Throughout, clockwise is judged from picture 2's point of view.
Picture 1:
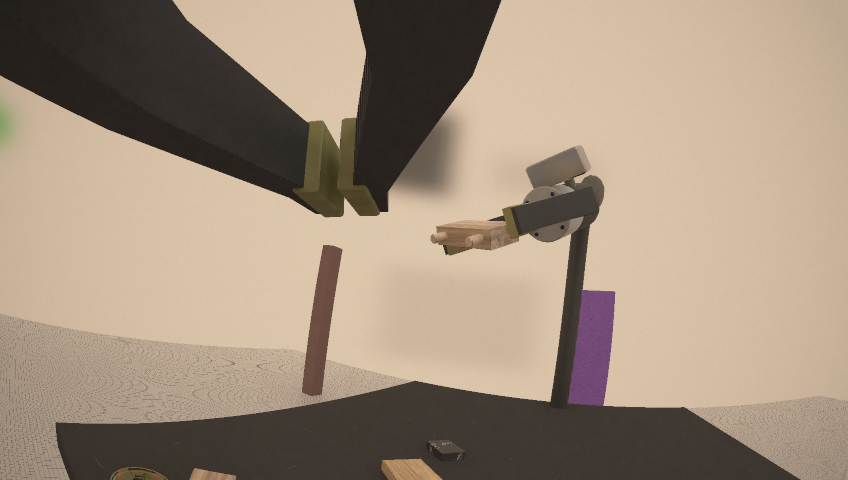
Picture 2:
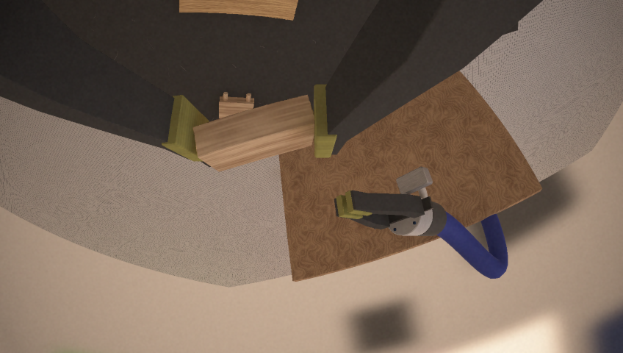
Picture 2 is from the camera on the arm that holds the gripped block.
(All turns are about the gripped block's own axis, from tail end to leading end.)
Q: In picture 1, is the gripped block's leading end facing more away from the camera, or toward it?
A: Toward
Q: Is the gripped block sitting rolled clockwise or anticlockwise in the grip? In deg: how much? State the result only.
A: Anticlockwise, 16°
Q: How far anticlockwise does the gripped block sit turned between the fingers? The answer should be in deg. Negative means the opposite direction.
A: 16
